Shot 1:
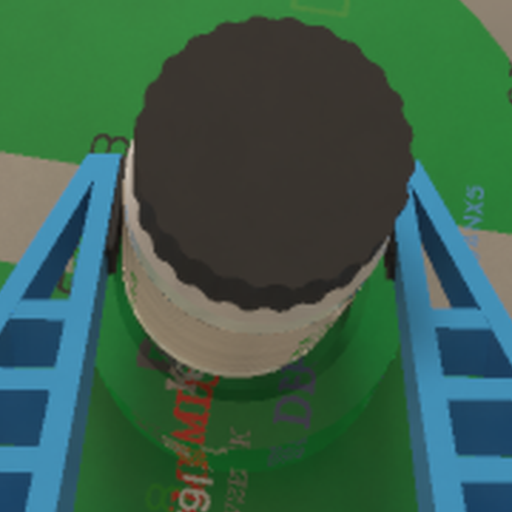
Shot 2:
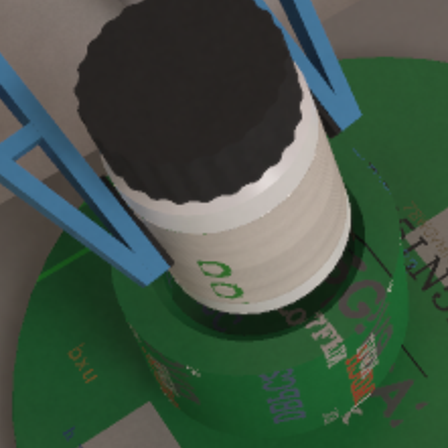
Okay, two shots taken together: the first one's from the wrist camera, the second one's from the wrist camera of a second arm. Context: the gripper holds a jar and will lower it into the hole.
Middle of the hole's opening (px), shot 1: (242, 266)
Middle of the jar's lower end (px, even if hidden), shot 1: (234, 261)
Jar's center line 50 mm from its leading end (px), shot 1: (272, 152)
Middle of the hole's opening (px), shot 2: (256, 242)
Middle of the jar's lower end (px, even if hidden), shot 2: (259, 231)
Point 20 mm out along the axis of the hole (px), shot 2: (240, 184)
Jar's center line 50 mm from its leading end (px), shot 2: (186, 82)
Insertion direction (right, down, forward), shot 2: [-0.02, 0.59, 0.81]
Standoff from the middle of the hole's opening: 3 mm
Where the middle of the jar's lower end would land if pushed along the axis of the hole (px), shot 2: (261, 238)
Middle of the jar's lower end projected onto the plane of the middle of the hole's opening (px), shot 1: (234, 266)
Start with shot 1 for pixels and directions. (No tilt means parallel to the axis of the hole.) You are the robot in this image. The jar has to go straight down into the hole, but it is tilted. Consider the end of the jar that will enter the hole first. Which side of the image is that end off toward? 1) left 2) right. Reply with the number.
1
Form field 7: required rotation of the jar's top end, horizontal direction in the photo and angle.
Left, 5.3°
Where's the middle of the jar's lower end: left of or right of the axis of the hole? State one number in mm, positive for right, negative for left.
-1
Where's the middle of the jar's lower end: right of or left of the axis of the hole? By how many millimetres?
Left, 1 mm
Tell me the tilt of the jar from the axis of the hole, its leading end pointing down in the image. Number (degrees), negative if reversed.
-1.0
